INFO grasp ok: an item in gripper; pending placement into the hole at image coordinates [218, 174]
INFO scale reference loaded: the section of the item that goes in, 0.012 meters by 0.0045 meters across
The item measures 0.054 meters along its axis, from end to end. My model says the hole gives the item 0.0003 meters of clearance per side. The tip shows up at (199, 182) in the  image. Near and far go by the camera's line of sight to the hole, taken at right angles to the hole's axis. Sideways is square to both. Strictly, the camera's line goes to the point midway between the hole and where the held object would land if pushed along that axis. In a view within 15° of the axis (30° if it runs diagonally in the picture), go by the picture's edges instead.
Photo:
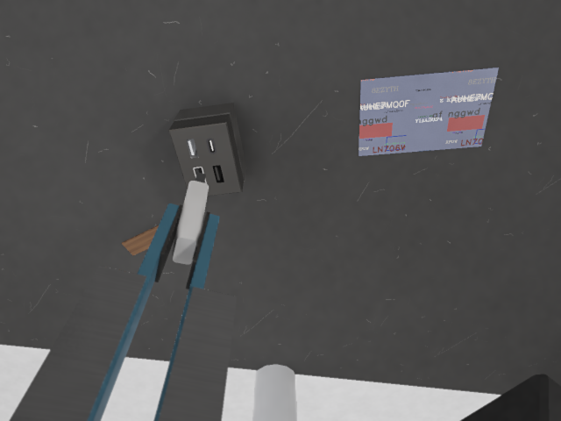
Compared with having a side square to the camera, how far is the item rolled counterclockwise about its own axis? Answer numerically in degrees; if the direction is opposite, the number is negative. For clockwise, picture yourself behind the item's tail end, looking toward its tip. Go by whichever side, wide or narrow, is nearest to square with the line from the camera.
-1
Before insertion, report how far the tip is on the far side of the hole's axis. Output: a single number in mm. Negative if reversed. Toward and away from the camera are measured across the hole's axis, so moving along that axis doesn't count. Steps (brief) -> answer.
Tip at (199, 182), hole at (218, 174)
Gap along the axis ≈ 43.6 mm
Pushed straight in, it lands at (211, 146)
Its miss has a component of 24.0 px closer to the camera
Scale that way ≈ 1.43 px/mm
Offset = 24.0 / 1.43 = 16.8 mm
Answer: -16.8
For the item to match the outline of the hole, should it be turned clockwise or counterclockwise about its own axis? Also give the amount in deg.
26° counterclockwise
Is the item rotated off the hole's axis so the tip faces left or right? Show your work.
Tip at (199, 182)
50 mm back along its center line: (185, 245)
If it were straight, that would be at (176, 246)
The difference has a component of 8.3 px right
At about 2.57 px/mm, that's 8.3 / 2.57 = 3.2 mm
Its tail end leans asin(3.2 / 50) = 4° that way, so its tip points left
Answer: left
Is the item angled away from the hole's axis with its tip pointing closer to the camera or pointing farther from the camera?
farther
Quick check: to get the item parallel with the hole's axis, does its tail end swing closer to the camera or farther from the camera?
farther
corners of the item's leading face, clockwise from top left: (197, 171), (206, 173), (201, 193), (192, 191)
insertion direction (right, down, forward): [0.00, -0.54, 0.84]
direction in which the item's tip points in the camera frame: [-0.07, -0.54, 0.84]
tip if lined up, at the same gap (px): (207, 213)
